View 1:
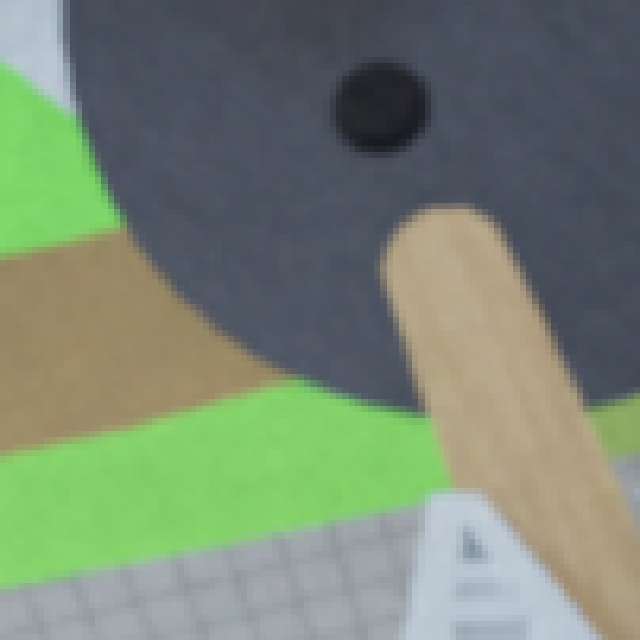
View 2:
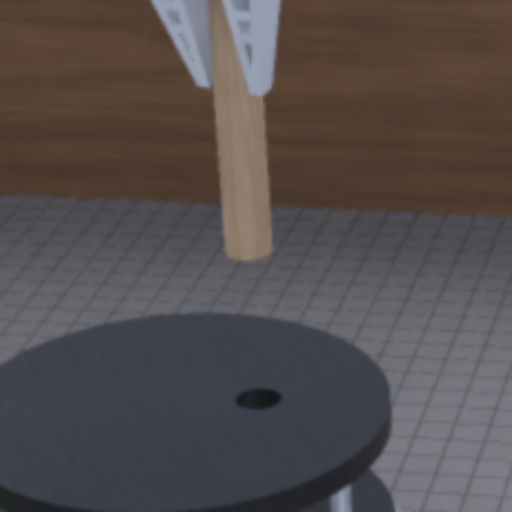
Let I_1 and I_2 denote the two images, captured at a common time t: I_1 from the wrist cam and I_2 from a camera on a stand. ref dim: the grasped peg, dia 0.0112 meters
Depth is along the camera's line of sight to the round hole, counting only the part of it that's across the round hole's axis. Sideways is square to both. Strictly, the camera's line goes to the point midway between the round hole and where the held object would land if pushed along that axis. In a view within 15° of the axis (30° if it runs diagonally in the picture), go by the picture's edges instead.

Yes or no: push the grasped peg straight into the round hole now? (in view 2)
Yes. It's lined up and straight, so guide it straight in.
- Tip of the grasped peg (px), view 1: (445, 264)
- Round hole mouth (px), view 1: (381, 109)
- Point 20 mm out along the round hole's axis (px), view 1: (410, 178)
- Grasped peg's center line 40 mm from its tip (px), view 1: (546, 520)
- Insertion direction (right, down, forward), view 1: [0.00, -0.46, 0.89]
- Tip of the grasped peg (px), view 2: (248, 250)
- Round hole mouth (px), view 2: (258, 399)
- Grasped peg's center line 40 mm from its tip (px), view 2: (238, 92)
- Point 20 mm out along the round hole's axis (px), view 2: (253, 325)
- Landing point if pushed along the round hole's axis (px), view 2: (258, 398)
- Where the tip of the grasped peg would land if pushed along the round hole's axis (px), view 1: (381, 109)
